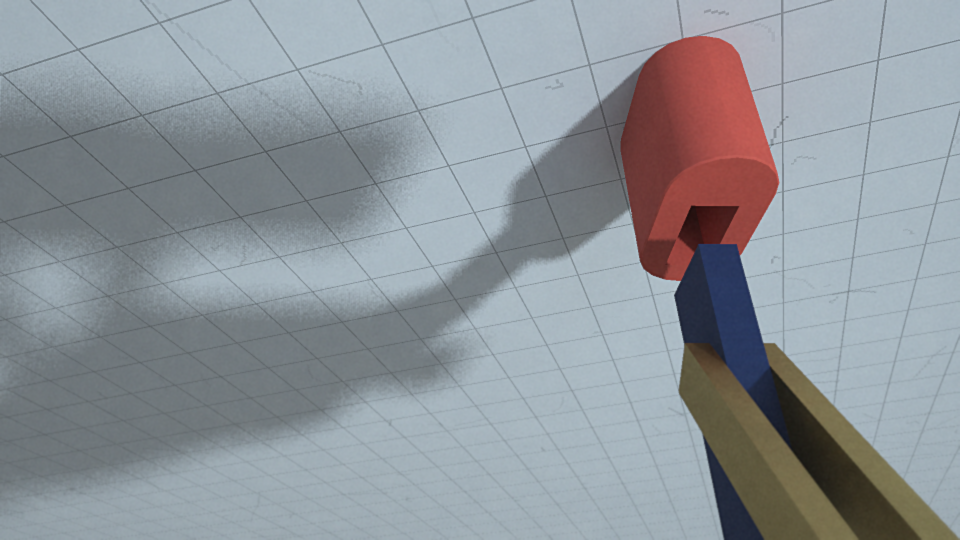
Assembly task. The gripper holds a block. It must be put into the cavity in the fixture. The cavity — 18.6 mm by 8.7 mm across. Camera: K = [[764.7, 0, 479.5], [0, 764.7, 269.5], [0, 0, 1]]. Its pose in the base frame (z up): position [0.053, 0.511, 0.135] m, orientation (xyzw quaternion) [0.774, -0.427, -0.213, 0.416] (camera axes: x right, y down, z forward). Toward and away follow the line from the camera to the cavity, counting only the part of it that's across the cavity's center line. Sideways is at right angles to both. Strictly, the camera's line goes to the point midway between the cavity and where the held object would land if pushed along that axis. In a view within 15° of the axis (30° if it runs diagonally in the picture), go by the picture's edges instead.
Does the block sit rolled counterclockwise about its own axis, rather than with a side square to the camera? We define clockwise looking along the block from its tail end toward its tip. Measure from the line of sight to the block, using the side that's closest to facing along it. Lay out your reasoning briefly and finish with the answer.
Across its tip, its midline runs from [685, 270] to [722, 270]
Square to the camera, that would run from [685, 274] to [722, 266]
So it's rolled about 23° clockwise
Answer: No
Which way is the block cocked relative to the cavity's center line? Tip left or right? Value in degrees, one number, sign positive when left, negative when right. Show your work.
Tip at [703, 270]
10 mm back along its center line: [714, 317]
If it were straight, that would be at [714, 317]
The difference has a component of 0.2 px right
At about 5.96 px/mm, that's 0.2 / 5.96 = 0.0 mm
Its tail end leans asin(0.0 / 10) = 0° that way
Answer: 0
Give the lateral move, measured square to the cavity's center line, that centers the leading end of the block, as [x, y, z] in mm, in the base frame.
[0.2, -0.9, 0.0]
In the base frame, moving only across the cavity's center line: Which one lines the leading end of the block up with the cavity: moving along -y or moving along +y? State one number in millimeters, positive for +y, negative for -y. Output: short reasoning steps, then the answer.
Move right ≈ 0.8 mm, along [0.80, -0.59, 0.00]
Move to the far side ≈ 0.6 mm, along [-0.59, -0.80, 0.00]
y: 0.8 × -0.59 + 0.6 × -0.8 = -1.0 mm
Answer: -1.0
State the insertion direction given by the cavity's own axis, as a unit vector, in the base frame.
[0.00, 0.00, -1.00]
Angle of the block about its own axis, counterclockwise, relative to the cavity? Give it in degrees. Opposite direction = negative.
0
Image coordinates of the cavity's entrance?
[700, 237]
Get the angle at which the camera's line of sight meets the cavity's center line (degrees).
55
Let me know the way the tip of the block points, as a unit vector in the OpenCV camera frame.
[-0.03, -0.83, 0.56]
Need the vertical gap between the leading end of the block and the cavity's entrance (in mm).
7.8
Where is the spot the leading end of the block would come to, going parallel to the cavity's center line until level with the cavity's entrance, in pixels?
[695, 236]
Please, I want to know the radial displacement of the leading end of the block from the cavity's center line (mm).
1.0
